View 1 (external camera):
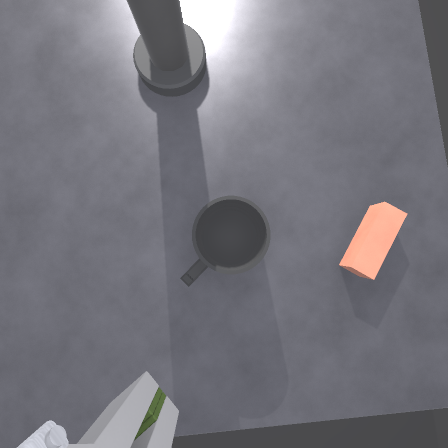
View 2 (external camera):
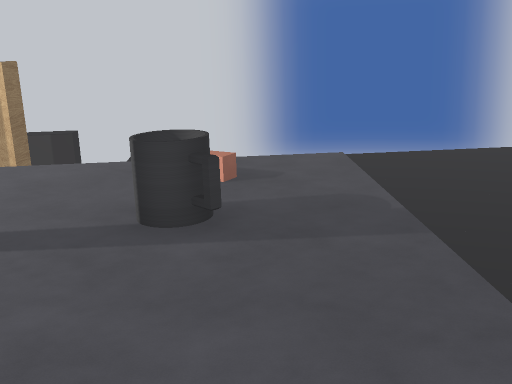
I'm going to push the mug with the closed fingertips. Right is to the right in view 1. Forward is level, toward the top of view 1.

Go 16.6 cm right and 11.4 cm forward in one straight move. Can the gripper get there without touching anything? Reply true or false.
true
